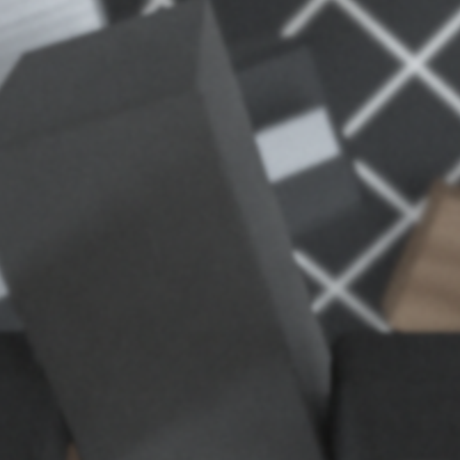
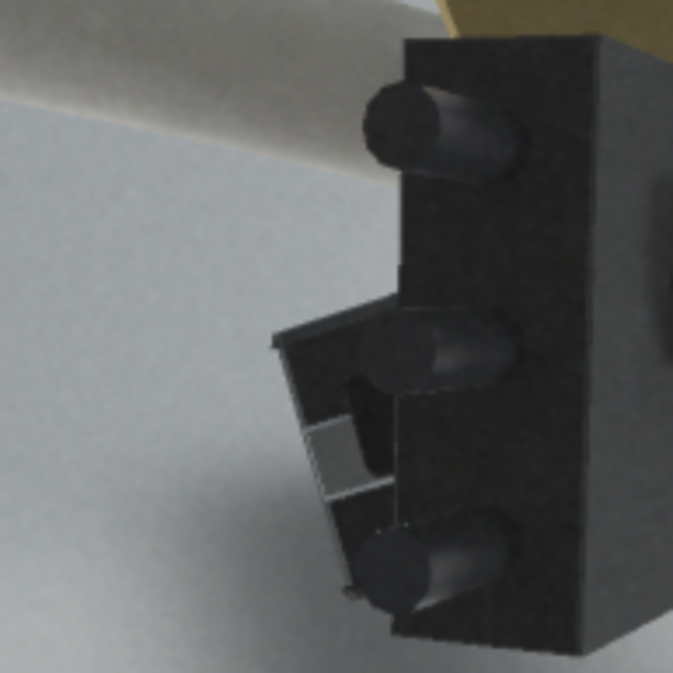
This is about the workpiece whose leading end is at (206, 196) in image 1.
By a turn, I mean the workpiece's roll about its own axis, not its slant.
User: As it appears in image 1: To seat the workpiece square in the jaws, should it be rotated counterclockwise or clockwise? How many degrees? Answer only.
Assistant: Clockwise, 19 degrees

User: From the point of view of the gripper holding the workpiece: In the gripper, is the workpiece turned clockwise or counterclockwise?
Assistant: Counterclockwise
